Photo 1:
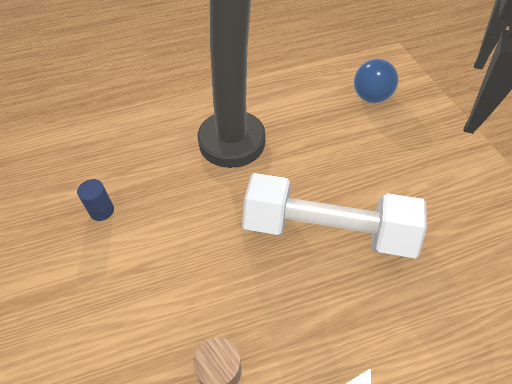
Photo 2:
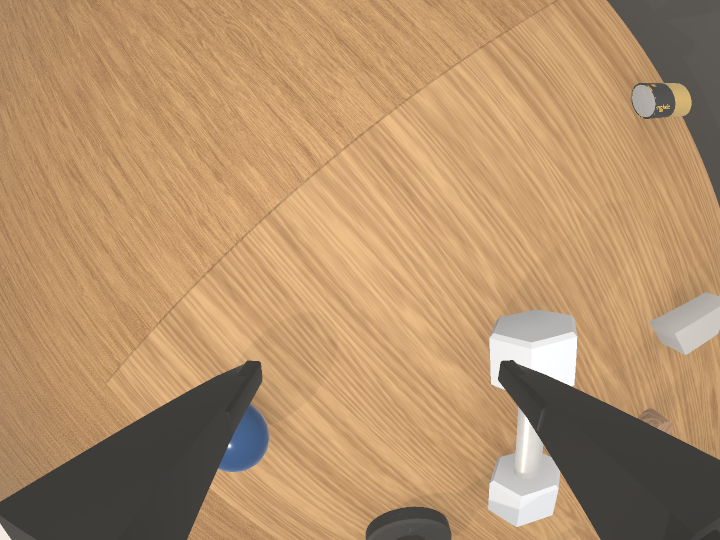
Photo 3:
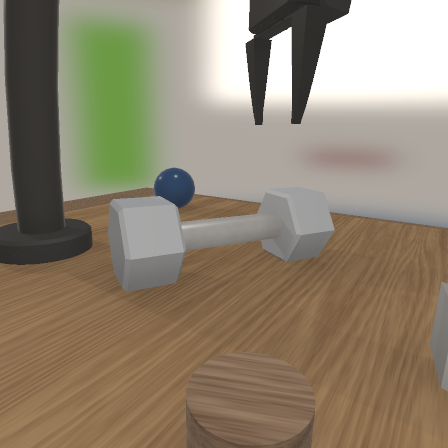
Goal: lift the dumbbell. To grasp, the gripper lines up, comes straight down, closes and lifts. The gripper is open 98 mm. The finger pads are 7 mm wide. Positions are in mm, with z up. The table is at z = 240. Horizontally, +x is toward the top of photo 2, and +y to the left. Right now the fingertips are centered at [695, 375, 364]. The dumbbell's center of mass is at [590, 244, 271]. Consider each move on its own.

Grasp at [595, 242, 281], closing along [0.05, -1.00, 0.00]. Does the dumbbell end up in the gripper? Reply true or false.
false

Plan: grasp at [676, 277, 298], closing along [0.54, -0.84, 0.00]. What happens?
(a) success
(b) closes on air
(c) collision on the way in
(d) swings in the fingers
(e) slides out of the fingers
e

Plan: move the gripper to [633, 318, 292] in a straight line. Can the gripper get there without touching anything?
No
